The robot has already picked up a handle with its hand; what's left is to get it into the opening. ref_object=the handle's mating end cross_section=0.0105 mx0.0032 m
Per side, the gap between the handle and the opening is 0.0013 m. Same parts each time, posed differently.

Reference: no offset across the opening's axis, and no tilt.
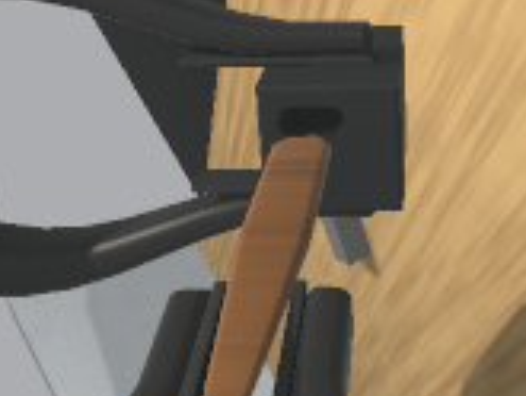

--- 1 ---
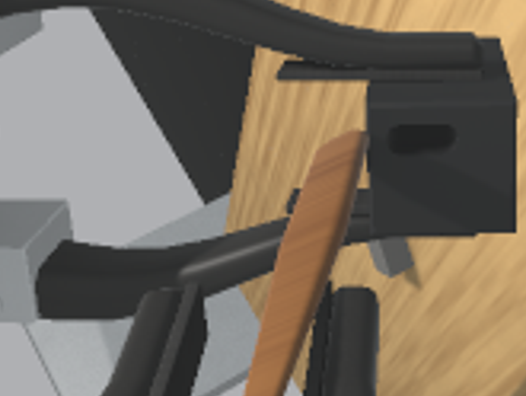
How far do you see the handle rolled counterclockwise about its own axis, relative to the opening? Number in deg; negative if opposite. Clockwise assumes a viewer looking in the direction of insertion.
+26
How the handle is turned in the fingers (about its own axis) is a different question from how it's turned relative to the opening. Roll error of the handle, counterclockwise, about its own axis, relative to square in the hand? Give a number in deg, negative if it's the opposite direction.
+26
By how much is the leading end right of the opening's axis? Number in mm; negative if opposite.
-13.8
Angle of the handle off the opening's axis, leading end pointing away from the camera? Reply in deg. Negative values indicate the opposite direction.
-1
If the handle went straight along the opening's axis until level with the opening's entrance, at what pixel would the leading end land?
[344, 138]
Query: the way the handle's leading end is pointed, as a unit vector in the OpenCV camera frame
[0.04, -0.32, 0.95]

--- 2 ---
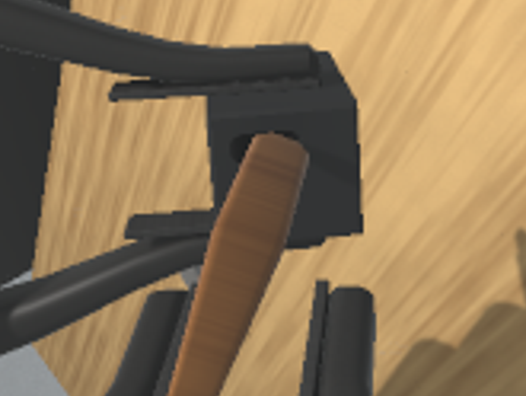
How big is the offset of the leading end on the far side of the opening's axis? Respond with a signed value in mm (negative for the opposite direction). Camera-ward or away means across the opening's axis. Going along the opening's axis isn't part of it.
-0.7
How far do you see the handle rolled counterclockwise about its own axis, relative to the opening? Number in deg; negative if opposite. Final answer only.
-22
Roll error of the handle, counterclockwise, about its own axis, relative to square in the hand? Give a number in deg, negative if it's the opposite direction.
-22
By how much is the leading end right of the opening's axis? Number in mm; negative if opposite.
+3.3
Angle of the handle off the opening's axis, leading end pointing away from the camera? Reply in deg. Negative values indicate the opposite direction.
-1
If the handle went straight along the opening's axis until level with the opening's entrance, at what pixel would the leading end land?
[283, 140]
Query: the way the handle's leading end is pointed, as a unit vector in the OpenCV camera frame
[0.00, -0.31, 0.95]

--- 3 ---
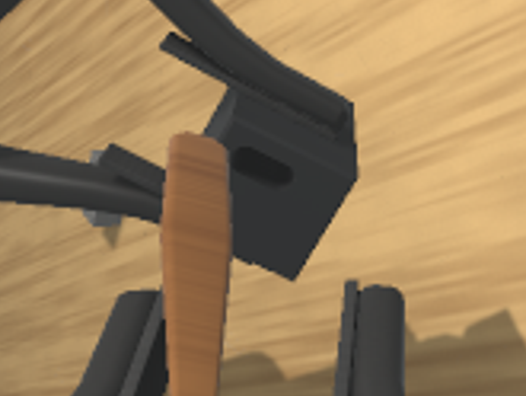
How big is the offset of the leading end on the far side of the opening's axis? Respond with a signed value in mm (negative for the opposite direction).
-6.9
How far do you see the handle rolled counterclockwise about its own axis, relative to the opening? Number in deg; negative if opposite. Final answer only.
+9
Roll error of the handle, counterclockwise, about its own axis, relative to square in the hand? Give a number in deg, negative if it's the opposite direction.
-23
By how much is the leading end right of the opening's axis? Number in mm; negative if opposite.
-12.5
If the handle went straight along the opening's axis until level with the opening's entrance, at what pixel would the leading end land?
[204, 121]
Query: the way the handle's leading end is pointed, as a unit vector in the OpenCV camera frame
[-0.20, -0.33, 0.92]

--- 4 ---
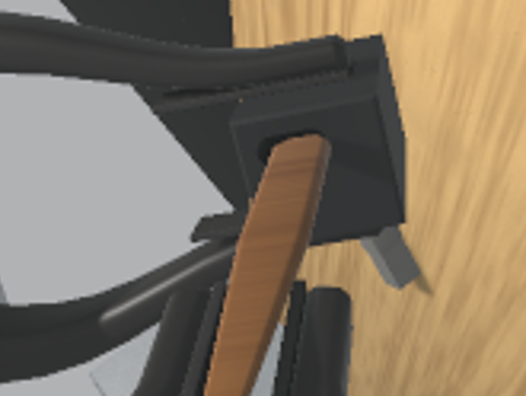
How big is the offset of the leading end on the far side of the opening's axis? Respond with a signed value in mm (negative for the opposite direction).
-2.2
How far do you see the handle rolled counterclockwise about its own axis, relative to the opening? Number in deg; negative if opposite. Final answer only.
-2
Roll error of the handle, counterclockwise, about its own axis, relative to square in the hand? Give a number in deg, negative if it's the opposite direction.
+8
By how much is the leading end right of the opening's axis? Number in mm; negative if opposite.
+1.8
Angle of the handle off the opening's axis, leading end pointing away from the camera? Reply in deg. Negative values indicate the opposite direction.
-1
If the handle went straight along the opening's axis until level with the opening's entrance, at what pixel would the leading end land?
[304, 139]
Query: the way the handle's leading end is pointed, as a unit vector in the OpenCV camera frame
[0.00, -0.31, 0.95]
